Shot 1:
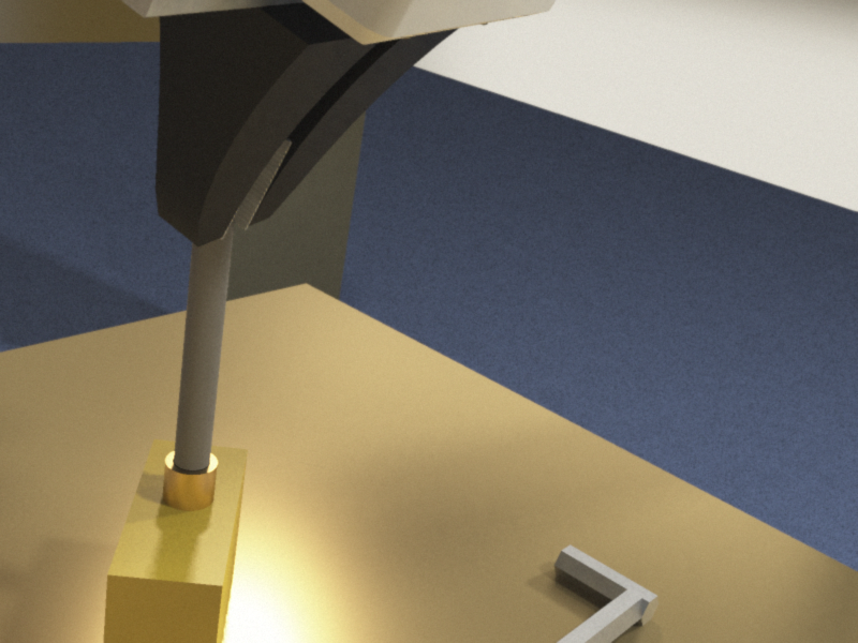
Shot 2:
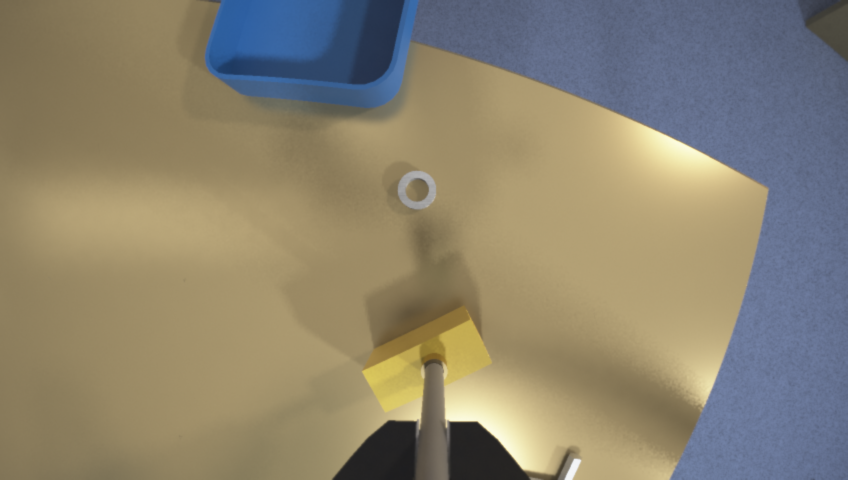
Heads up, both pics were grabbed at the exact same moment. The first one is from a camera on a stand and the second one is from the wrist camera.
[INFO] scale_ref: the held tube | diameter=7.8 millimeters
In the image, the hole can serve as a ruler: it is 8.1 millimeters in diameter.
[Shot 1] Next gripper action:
It's lined up and straight, so push it straight in.
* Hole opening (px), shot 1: [191, 461]
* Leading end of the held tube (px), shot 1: [191, 460]
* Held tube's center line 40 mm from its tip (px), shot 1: [207, 292]
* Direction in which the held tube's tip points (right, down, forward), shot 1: [-0.16, 0.91, 0.39]
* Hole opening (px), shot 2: [434, 371]
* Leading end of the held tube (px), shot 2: [434, 371]
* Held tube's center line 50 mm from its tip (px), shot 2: [433, 422]
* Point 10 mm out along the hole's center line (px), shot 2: [434, 379]
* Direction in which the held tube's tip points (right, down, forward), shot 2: [0.03, -0.02, 1.00]
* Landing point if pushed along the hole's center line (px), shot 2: [434, 371]
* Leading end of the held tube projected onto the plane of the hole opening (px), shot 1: [191, 461]
